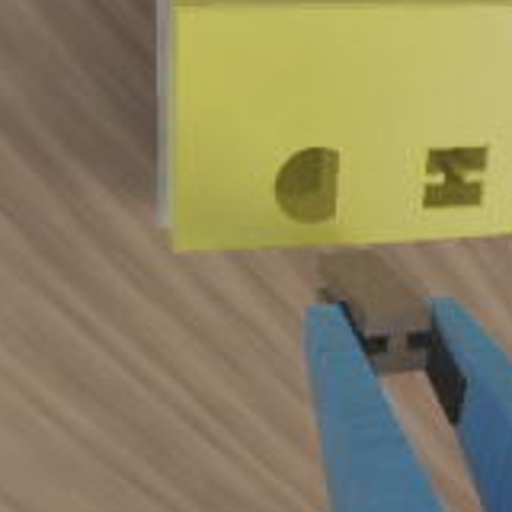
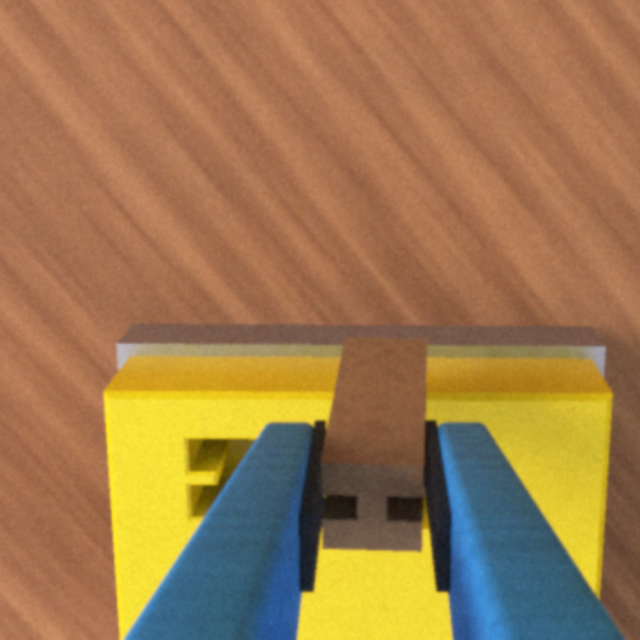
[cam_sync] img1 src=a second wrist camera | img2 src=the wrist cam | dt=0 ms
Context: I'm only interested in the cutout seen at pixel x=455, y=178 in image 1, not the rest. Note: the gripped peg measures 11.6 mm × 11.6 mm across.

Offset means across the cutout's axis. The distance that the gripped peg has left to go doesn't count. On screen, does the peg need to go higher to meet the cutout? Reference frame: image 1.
Yes
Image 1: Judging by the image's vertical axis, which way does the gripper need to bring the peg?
Up
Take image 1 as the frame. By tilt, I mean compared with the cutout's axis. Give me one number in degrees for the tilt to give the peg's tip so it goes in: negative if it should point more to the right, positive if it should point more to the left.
-2.3°
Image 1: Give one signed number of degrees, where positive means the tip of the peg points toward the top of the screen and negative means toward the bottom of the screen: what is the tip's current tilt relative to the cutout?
-8.1
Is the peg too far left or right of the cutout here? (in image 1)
left
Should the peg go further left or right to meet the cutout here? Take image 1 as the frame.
right
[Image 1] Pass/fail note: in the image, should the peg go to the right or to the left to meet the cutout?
To the right
